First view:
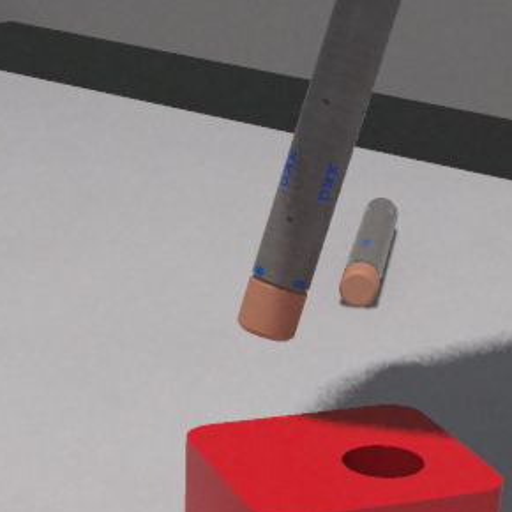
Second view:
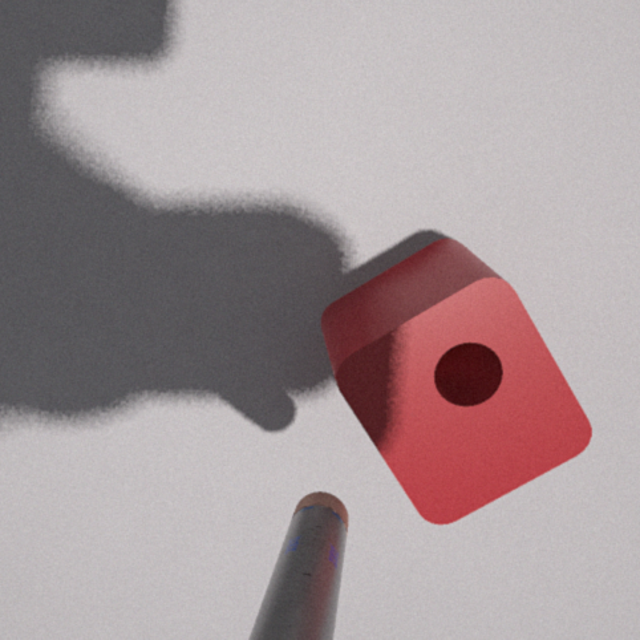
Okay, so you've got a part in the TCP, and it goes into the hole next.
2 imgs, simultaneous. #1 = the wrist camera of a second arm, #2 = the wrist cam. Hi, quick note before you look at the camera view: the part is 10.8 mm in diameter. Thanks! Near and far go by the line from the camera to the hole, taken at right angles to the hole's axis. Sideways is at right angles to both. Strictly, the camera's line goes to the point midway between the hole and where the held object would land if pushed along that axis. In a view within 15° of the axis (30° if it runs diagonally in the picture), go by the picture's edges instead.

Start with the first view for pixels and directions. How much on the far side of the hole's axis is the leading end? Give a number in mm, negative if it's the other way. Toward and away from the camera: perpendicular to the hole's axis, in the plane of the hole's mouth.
33.1
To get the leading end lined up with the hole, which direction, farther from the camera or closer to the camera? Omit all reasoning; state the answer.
Closer
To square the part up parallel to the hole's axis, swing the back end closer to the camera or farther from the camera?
Closer
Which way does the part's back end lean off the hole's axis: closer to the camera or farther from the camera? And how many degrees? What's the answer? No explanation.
Farther, 8°
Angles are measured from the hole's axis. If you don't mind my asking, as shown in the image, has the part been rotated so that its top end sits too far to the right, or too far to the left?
Its top end sits 15° too far to the right.
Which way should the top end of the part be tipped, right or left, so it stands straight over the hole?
It should be tipped left.
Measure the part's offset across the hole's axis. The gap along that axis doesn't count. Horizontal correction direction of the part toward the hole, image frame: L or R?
R
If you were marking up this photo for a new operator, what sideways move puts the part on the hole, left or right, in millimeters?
Right, 21.8 mm
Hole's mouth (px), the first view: (383, 461)
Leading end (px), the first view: (264, 333)
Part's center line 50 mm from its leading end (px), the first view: (347, 65)
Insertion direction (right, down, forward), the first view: [-0.08, 0.92, 0.39]
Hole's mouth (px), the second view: (468, 374)
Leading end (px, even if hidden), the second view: (321, 517)
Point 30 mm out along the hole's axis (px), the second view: (515, 442)
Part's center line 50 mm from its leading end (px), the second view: (294, 631)
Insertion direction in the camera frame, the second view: [0.00, -0.26, 0.97]
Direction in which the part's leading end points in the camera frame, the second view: [0.16, -0.02, 0.99]
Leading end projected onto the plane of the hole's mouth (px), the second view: (317, 491)
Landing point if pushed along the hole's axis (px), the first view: (262, 384)
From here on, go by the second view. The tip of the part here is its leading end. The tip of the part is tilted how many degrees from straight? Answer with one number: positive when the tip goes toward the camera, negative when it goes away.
-16°
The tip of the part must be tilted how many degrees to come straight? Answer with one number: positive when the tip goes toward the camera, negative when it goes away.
+16°
